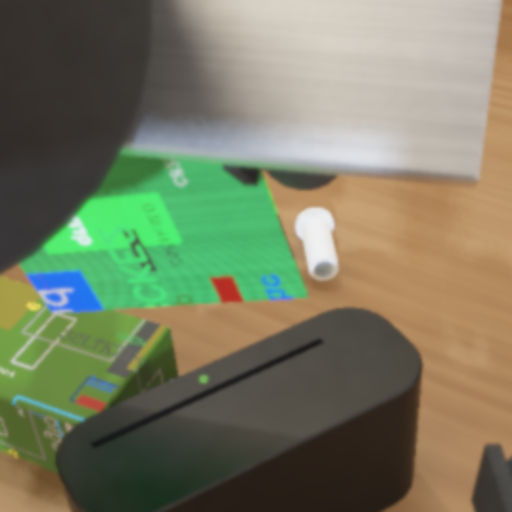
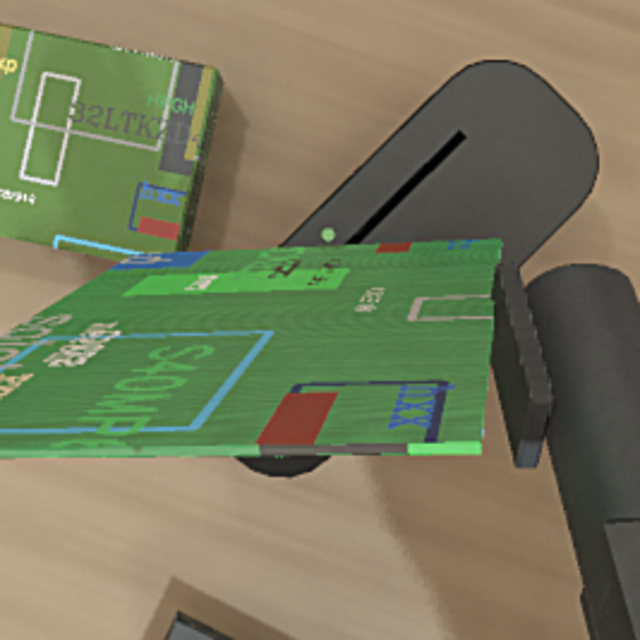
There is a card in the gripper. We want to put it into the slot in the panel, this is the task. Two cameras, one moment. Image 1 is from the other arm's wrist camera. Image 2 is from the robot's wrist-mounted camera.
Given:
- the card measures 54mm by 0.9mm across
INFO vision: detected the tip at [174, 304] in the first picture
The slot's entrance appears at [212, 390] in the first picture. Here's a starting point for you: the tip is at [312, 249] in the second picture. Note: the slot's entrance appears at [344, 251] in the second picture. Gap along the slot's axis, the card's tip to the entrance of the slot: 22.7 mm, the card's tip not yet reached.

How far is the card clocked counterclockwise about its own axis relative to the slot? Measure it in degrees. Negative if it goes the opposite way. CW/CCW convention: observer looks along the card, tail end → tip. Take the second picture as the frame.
-41
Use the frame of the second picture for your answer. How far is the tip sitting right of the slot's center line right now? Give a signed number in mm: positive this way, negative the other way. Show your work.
Tip at [312, 249], slot at [344, 251]
Gap along the axis ≈ 22.7 mm
Pushed straight in, it lands at [310, 247]
Its miss has a component of 34.2 px left
Scale that way ≈ 6.15 px/mm
Offset = 34.2 / 6.15 = 5.6 mm
=> -5.6
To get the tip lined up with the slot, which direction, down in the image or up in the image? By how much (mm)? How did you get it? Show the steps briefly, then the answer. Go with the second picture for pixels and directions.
Tip at [312, 249], slot at [344, 251]
Gap along the axis ≈ 22.7 mm
Pushed straight in, it lands at [310, 247]
Its miss has a component of 3.4 px up in the image
Scale that way ≈ 6.18 px/mm
Offset = 3.4 / 6.18 = 0.6 mm
=> 0.6 mm down
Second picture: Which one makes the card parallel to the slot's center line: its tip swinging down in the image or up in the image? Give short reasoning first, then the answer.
Tip at [312, 249]
50 mm back along its center line: [234, 336]
If it were straight, that would be at [321, 255]
The difference has a component of 82.0 px down in the image
At about 9.56 px/mm, that's 82.0 / 9.56 = 8.6 mm
Its tail end leans asin(8.6 / 50) = 10° that way, so its tip points up in the image
=> Down
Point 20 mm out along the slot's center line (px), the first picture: [202, 320]
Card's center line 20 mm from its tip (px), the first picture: [136, 234]
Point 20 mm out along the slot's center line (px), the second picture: [350, 252]
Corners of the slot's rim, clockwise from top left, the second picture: [221, 364], [457, 131], [464, 139], [229, 372]
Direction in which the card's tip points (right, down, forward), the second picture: [0.19, -0.08, 0.98]
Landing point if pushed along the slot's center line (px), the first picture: [187, 385]
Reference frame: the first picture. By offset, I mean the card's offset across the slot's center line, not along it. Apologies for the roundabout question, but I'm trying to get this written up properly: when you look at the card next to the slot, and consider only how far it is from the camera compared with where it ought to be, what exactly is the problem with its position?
It's too far from the camera
